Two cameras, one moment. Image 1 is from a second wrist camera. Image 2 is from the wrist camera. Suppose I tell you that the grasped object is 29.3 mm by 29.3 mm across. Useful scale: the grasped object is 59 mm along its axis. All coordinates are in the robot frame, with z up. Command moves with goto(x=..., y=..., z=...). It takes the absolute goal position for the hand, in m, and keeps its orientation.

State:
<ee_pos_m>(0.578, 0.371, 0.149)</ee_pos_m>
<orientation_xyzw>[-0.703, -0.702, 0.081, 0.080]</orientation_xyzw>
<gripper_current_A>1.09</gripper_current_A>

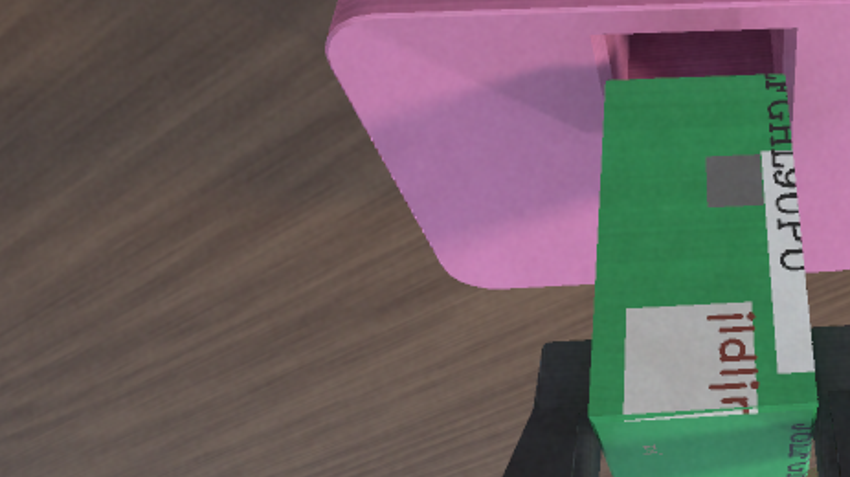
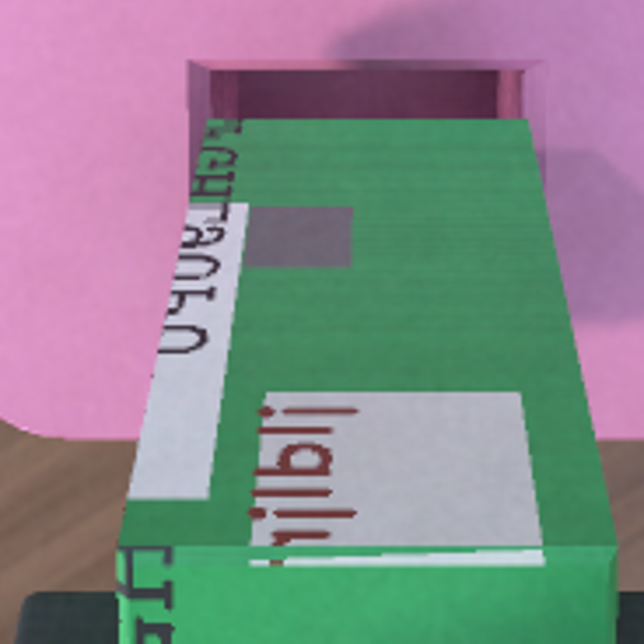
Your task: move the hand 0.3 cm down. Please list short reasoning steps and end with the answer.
Now at (0.578, 0.371, 0.149)
Move by (0.000, 0.000, -0.003)
x: 0.578 + 0.000 = 0.578
y: 0.371 + 0.000 = 0.371
z: 0.149 - 0.003 = 0.146
Answer: goto(x=0.578, y=0.371, z=0.146)
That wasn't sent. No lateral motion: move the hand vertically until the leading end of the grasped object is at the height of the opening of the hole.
goto(x=0.578, y=0.371, z=0.142)
